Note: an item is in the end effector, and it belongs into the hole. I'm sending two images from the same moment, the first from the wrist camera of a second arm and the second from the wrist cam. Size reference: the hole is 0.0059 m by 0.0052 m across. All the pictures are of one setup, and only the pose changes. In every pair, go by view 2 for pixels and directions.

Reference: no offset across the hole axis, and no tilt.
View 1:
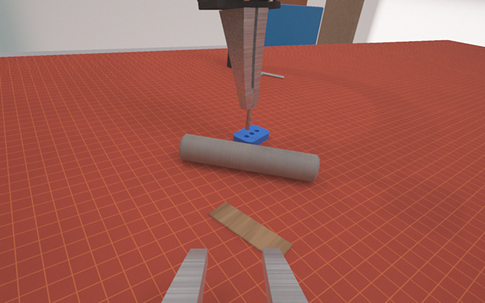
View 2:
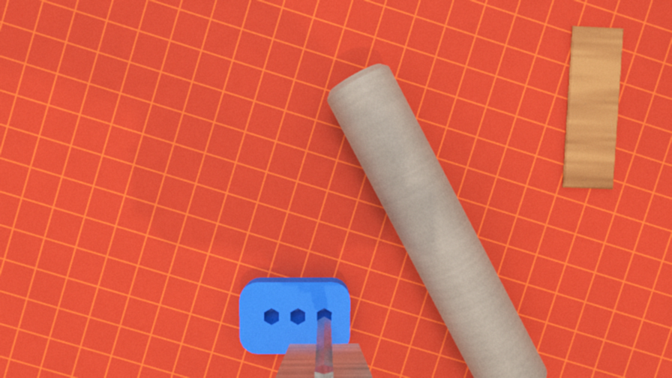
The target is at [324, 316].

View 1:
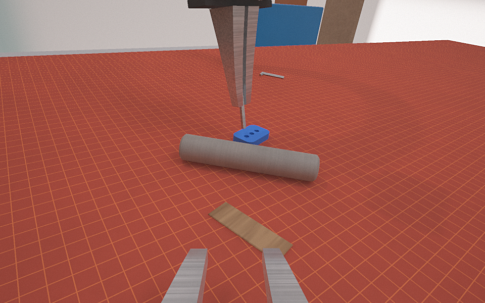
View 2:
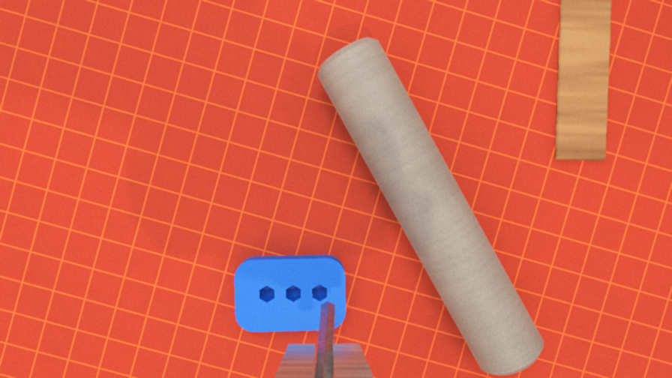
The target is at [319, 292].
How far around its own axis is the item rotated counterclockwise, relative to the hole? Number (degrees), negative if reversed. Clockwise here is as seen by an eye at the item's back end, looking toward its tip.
0
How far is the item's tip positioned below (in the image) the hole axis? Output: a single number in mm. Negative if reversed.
2.5
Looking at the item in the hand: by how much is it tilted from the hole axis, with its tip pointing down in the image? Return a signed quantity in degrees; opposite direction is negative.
-15
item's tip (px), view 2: [327, 307]
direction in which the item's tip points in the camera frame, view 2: [0.02, -0.29, 0.96]

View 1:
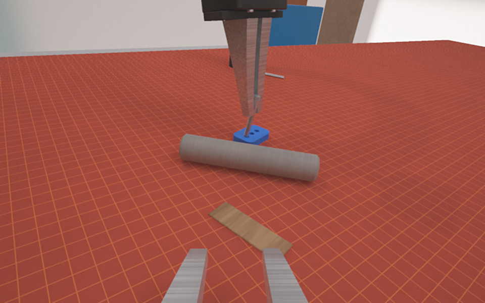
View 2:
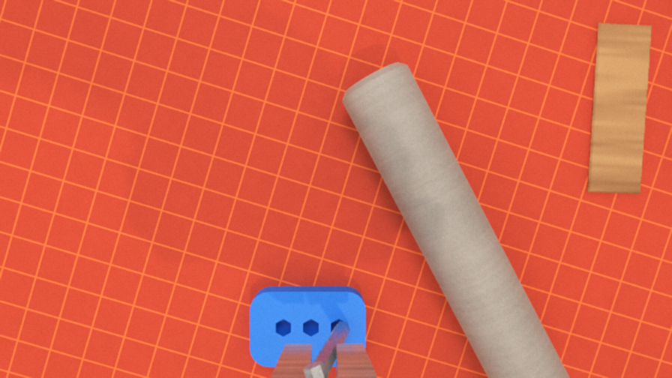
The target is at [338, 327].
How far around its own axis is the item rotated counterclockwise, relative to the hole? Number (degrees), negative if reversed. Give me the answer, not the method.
20
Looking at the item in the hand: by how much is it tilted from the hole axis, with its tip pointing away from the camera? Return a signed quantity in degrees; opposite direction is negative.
4
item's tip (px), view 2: [342, 328]
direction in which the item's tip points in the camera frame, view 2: [0.17, 0.01, 0.98]

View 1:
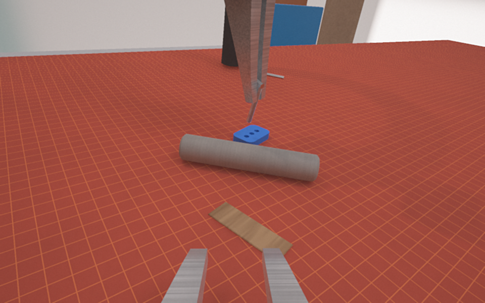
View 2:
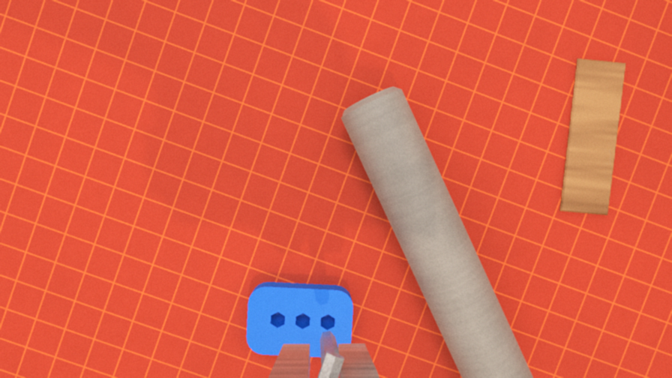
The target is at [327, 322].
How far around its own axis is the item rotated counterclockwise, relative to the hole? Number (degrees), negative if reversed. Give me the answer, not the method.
-16
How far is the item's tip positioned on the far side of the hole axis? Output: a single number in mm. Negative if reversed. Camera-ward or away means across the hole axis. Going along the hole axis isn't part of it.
-0.3
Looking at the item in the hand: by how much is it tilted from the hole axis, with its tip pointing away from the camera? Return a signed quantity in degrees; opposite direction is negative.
12
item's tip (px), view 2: [327, 338]
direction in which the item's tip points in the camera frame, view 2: [-0.04, 0.16, 0.99]

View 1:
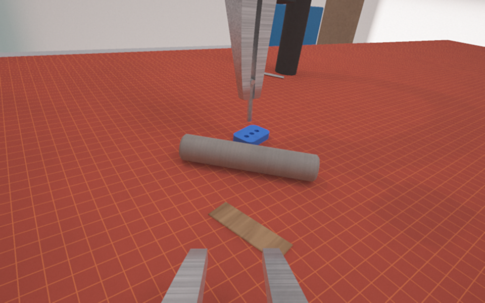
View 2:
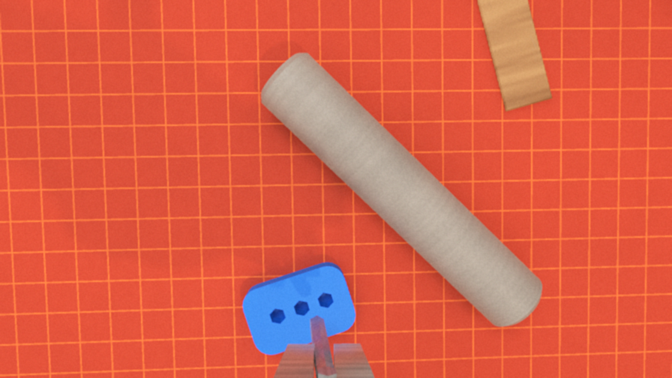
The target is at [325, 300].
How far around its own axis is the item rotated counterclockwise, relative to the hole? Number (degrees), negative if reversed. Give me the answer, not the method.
-21
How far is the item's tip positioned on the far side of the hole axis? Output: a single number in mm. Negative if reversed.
2.8
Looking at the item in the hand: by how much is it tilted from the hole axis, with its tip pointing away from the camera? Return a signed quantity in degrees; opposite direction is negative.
-1
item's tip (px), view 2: [316, 322]
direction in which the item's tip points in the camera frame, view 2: [-0.10, -0.07, 0.99]
